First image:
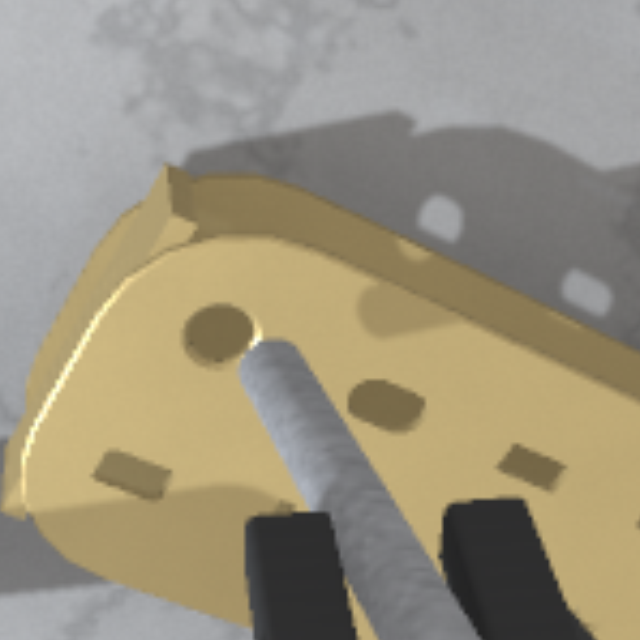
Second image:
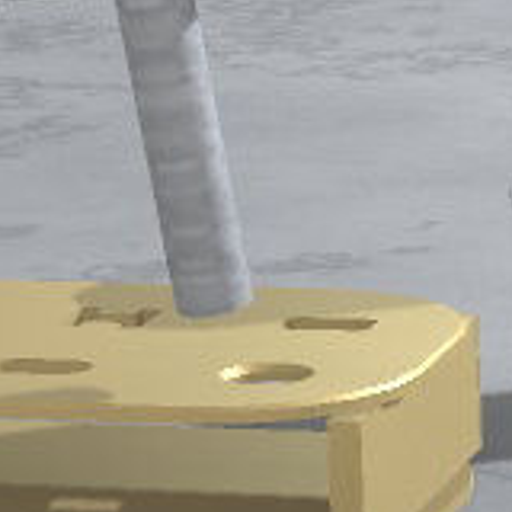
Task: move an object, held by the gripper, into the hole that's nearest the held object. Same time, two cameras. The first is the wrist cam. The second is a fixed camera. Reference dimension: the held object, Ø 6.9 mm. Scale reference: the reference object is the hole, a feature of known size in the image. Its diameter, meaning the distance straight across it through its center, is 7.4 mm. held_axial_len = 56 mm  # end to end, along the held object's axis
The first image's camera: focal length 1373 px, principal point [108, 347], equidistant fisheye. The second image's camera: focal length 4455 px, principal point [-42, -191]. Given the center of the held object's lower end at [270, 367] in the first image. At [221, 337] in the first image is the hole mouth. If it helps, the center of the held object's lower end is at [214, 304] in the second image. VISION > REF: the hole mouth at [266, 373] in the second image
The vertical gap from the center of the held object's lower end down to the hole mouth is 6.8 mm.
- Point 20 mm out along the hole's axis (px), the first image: [238, 447]
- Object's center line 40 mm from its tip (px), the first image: [405, 599]
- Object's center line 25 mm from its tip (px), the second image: [162, 38]
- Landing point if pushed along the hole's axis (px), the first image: [263, 333]
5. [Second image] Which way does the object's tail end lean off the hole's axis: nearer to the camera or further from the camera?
Nearer
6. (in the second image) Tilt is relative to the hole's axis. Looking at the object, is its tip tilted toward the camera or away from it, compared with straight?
away
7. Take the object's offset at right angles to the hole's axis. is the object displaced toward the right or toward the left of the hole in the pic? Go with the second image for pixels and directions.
toward the left
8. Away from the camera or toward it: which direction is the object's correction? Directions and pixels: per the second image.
Away from the camera.
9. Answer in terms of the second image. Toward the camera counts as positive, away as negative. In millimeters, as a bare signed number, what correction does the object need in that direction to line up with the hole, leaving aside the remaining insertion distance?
-1.2
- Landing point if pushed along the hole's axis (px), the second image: [217, 378]
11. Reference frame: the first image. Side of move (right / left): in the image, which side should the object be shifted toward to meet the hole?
Left
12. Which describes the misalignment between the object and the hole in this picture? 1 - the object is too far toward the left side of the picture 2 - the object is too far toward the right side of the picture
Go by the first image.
2
